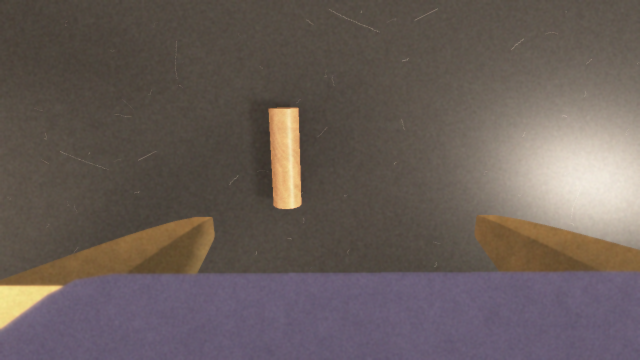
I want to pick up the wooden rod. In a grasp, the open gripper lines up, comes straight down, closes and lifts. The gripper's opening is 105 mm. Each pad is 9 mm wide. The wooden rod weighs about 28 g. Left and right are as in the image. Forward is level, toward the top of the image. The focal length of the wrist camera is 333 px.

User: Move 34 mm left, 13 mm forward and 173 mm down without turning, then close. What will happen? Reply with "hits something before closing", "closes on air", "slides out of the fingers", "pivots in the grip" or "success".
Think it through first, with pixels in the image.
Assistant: Open fingertips: (235, 137) and (352, 136)
Their height above the table: 11 mm
Way in: clear.
The fingers overlap it by 14 mm from their tips.
Width at the pads: 26 mm
Once gripped, the pads press on it about 5° from head-on.
Weight: about 28 g
Center of mass: (285, 158), 19 mm horizontally from the middle of where it's gripped
The pads can hold that.
Answer: success

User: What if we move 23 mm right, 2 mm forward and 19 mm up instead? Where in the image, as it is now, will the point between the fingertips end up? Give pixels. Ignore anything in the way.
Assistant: (413, 242)

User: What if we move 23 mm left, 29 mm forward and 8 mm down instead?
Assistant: (287, 151)

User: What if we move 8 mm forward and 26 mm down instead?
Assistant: (340, 187)

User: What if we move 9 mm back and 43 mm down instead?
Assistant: (338, 210)
